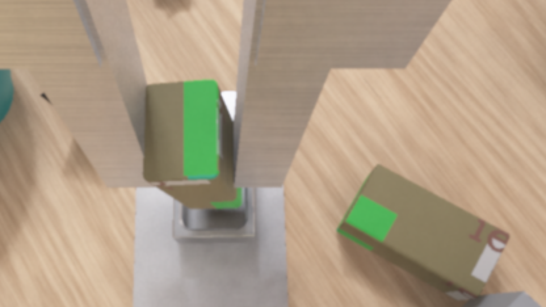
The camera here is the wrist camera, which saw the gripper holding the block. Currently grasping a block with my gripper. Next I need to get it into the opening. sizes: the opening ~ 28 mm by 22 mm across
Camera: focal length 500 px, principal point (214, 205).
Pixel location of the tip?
(214, 171)

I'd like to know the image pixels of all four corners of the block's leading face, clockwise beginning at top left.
(186, 137), (241, 134), (242, 207), (186, 209)

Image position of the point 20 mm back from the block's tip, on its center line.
(202, 157)

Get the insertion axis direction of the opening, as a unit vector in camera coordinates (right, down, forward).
[0.08, 0.22, 0.97]

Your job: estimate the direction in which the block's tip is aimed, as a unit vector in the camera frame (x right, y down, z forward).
[0.17, 0.15, 0.97]

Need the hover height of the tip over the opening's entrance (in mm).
10.0 mm

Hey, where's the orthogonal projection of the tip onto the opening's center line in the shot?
(210, 180)

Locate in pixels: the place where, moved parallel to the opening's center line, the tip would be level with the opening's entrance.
(216, 180)

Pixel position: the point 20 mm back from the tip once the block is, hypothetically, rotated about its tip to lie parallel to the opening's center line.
(208, 152)

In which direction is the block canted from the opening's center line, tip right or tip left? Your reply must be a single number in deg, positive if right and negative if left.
+6

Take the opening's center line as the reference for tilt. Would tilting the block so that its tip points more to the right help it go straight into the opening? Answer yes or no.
no

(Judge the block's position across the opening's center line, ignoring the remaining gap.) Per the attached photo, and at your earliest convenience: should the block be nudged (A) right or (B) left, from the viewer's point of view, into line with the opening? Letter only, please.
B

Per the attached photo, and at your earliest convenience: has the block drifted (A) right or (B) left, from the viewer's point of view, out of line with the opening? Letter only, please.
A

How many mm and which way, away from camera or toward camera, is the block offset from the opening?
2.5 mm away from the camera.

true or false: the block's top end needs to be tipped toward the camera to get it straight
false

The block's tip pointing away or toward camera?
away
